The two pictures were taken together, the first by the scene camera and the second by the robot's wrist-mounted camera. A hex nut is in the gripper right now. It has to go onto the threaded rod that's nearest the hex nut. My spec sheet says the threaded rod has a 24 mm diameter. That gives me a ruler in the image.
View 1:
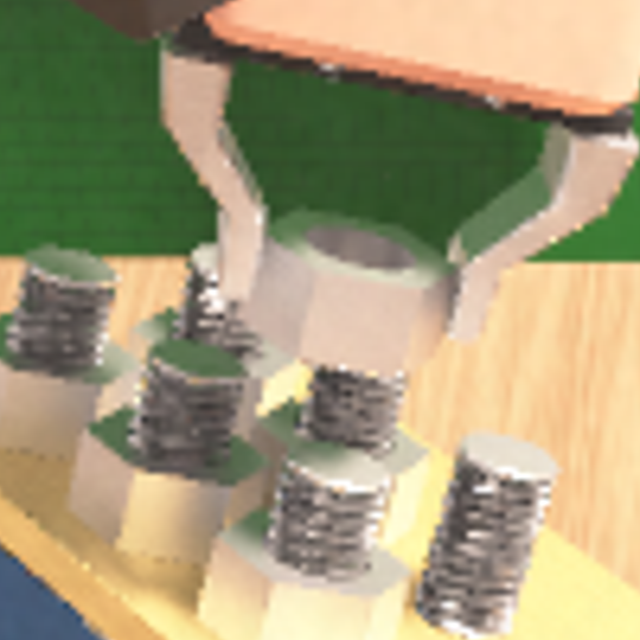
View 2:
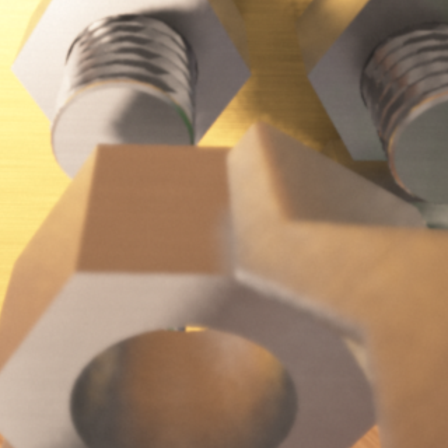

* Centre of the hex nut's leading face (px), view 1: (337, 337)
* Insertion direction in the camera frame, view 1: [-0.23, 0.88, 0.42]
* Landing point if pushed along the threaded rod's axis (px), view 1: (310, 443)
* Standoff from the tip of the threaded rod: 24.9 mm
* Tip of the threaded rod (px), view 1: (339, 463)
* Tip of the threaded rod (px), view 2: (122, 145)
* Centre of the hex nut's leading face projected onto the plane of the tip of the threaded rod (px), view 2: (186, 144)
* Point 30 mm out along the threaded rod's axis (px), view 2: (102, 296)
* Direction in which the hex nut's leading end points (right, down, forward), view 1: [-0.22, 0.87, 0.43]

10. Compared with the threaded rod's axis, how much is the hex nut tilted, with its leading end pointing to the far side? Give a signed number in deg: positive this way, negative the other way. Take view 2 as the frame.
1
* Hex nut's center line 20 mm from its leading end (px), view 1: (359, 249)
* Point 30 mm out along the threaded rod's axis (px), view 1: (373, 334)
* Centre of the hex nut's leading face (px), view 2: (185, 264)
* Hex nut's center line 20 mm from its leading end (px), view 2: (184, 405)

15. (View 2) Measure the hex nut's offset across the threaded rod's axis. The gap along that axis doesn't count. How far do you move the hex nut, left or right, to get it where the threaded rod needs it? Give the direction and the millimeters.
10.2 mm left

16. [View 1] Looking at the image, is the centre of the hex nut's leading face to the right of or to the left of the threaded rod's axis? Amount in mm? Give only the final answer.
Left, 7.2 mm
